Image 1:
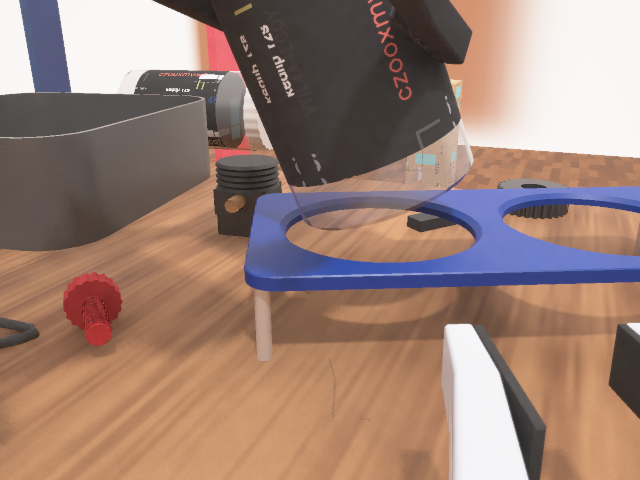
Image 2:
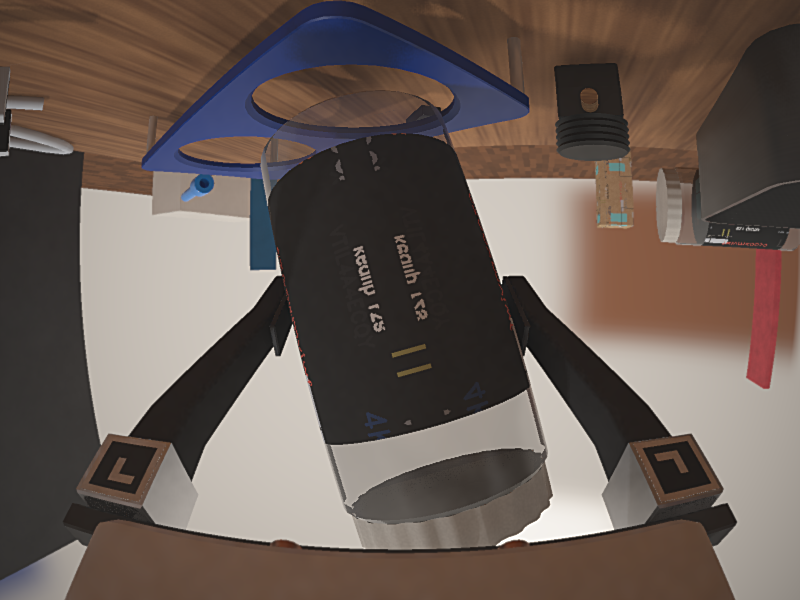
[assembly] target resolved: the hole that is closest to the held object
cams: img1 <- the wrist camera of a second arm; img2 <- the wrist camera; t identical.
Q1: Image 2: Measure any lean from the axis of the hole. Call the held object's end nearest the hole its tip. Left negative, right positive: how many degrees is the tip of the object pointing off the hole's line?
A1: -14°
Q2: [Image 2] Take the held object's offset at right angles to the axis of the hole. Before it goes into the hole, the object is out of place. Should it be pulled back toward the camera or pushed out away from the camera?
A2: Pulled back
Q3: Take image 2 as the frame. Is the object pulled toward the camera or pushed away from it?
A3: pushed
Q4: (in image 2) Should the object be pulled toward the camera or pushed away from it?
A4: pulled
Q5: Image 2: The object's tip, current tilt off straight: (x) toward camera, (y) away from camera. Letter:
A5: y
